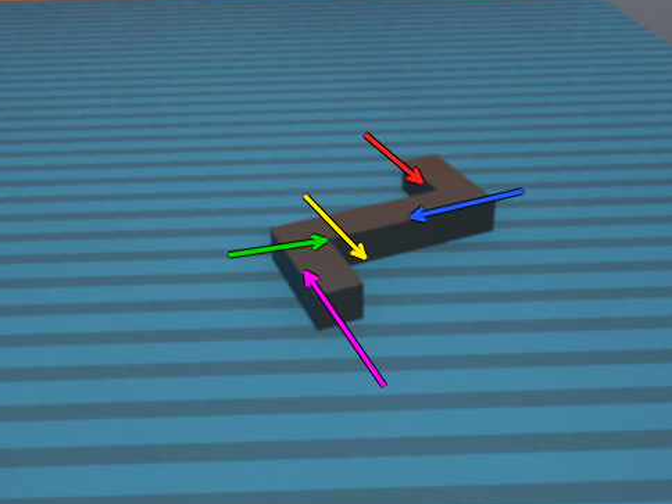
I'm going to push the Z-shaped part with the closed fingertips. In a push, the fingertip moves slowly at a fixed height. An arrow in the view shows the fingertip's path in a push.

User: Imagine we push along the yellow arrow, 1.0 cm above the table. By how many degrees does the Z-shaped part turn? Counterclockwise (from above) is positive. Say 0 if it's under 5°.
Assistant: 32
